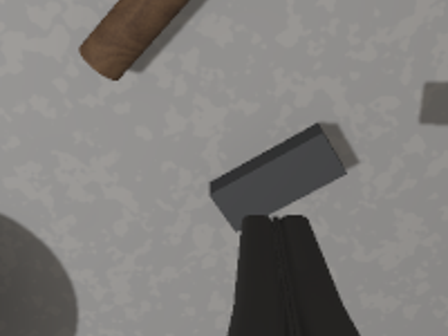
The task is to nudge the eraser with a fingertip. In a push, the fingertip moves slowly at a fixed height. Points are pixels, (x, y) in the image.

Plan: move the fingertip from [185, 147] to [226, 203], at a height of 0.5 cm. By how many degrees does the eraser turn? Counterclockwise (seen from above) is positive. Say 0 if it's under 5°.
31
